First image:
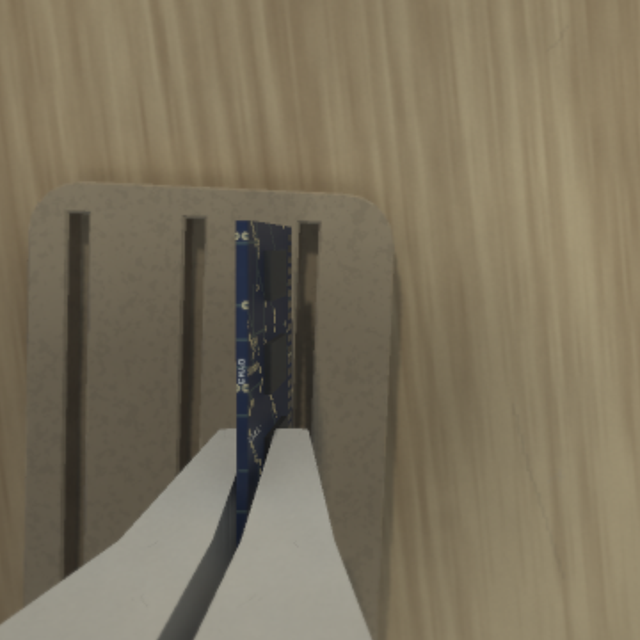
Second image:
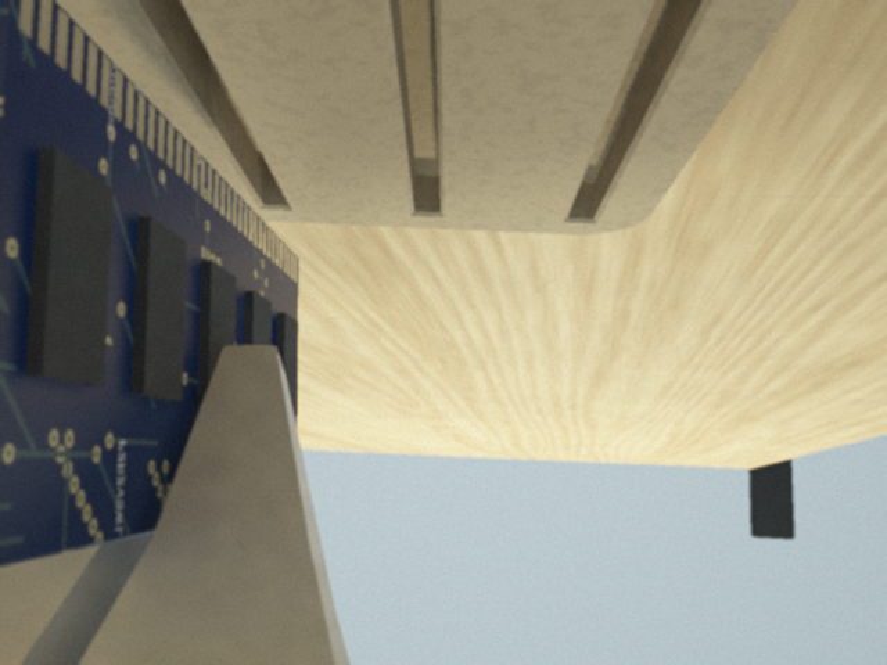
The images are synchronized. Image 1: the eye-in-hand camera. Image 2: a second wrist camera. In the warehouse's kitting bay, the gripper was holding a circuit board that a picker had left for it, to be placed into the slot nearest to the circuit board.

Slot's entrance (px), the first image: (302, 410)
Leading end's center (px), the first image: (287, 422)
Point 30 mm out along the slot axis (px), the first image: (283, 468)
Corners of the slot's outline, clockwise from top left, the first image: (299, 223), (318, 224), (305, 591), (286, 591)
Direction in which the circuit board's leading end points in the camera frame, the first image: [0.00, 0.00, 1.00]
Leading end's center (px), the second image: (209, 170)
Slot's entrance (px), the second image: (201, 79)
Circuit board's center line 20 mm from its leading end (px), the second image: (204, 373)
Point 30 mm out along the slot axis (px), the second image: (164, 376)
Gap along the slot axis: 9.4 mm
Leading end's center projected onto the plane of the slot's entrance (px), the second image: (219, 83)
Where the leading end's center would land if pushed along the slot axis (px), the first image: (293, 407)
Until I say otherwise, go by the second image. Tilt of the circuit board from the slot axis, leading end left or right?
Left
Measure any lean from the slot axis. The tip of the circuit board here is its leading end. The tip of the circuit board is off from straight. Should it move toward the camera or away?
away
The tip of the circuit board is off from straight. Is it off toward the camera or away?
toward
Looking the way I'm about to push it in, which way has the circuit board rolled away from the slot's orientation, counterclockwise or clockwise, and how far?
Counterclockwise, 3°.
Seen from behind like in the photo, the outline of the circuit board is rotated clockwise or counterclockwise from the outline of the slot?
counterclockwise
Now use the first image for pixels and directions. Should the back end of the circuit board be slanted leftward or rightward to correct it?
It should be slanted rightward.
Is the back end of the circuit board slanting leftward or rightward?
It slants leftward.
